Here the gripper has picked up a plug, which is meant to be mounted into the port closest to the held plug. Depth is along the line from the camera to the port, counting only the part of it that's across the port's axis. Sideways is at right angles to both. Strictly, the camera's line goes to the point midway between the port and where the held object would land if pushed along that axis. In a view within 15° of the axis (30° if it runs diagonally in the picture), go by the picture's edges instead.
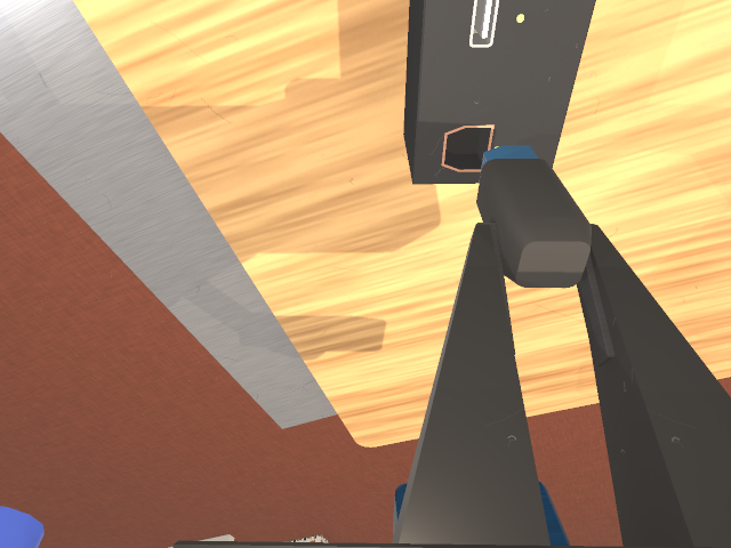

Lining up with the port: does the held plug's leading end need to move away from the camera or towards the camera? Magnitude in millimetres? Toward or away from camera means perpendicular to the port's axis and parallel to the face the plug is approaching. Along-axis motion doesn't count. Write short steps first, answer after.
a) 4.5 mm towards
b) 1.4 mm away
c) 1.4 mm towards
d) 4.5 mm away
Leading end at (503, 167), port at (466, 149)
Gap along the axis ≈ 11.4 mm
Pushed straight in, it lands at (494, 150)
Its miss has a component of 13.0 px away from the camera
Scale that way ≈ 2.92 px/mm
Offset = 13.0 / 2.92 = 4.5 mm
Final answer: a
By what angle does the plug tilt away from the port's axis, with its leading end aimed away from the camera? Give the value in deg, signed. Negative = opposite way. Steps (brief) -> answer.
Leading end at (503, 167)
30 mm back along its center line: (530, 221)
If it were straight, that would be at (532, 225)
The difference has a component of 4.5 px towards the camera
At about 3.32 px/mm, that's 4.5 / 3.32 = 1.4 mm
Its tail end leans asin(1.4 / 30) = 3° that way, so its leading end points away from the camera
Final answer: 3
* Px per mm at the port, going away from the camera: 2.9
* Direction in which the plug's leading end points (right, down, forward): [0.01, -0.60, 0.80]
